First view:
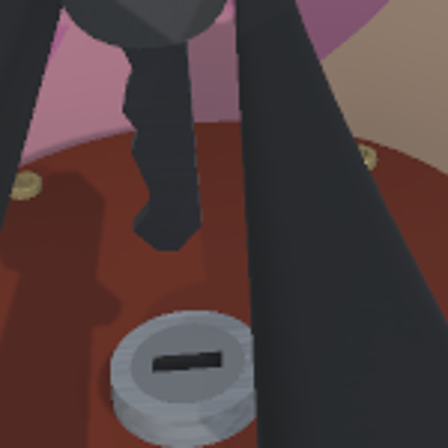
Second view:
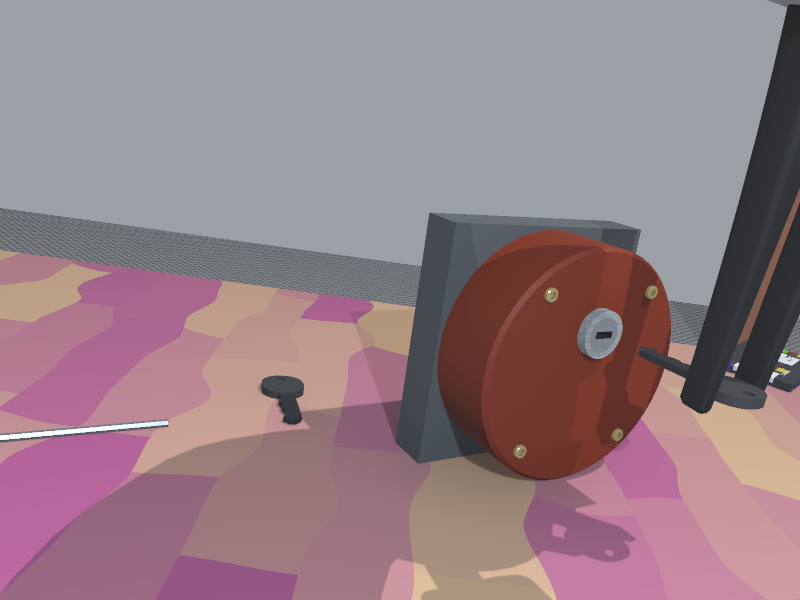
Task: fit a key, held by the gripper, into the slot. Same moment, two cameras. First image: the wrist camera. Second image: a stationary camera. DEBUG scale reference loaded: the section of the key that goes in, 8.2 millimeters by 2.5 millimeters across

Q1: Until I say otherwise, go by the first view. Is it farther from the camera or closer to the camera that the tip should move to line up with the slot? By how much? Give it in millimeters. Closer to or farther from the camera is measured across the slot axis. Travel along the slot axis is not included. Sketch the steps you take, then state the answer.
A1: The first view: tip at (168, 244), slot at (187, 362)
The second view: tip at (641, 349), slot at (603, 335)
Let g be the gap along the axis, d the offset away from the first view's camera, and s the offset to the right in the first view
s ≈ -1.1 mm
In the first view it looks 13.0 mm out along the axis: 0.78 g + 0.63 d = 13.0
In the second view it looks -0.9 mm across the axis (down is positive): 0.92 d + 0.39 s = -0.9
Solving: g = 17.1 mm, d = -0.5 mm
Answer: 0.5 mm farther
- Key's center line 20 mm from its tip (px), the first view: (155, 95)
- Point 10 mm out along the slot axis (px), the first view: (181, 292)
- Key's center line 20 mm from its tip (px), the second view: (686, 370)
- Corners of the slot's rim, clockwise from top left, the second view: (596, 332), (612, 331), (611, 338), (595, 339)
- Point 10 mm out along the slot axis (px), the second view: (623, 344)
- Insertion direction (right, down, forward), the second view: [-0.50, -0.30, 0.82]
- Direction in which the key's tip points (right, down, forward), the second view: [-0.50, -0.30, 0.82]
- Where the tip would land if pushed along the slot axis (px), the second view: (606, 333)
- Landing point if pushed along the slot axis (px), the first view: (179, 366)
